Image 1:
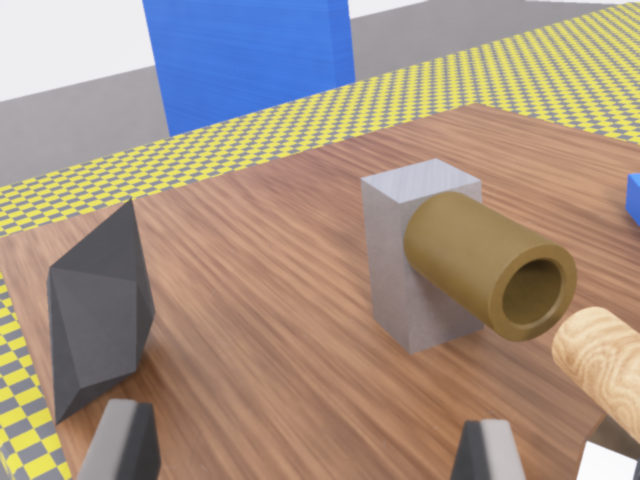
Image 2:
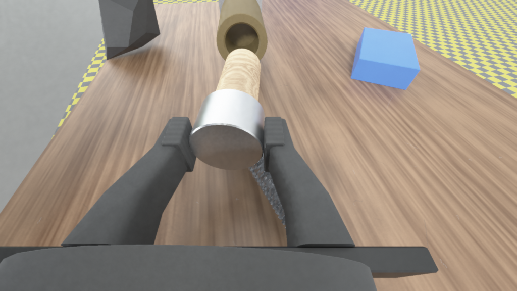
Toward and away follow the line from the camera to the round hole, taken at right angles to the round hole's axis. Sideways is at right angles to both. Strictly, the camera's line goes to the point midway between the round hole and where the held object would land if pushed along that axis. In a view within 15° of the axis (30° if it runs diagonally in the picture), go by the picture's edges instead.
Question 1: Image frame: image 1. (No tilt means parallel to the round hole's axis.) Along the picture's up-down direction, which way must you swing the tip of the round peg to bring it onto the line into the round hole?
Downward
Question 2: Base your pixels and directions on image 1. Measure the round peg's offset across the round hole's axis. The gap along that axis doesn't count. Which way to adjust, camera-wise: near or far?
Near.
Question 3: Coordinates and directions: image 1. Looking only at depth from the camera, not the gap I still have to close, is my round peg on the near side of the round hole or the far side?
It's on the far side.
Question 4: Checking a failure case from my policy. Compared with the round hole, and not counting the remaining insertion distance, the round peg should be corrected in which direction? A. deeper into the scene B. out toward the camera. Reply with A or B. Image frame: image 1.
B
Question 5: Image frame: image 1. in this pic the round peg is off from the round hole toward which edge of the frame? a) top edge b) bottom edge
b
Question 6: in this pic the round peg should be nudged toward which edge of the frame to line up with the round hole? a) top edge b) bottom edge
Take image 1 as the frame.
a
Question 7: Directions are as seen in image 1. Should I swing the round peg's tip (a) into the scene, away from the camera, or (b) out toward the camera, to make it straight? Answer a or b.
b
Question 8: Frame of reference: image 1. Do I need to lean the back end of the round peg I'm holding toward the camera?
No.
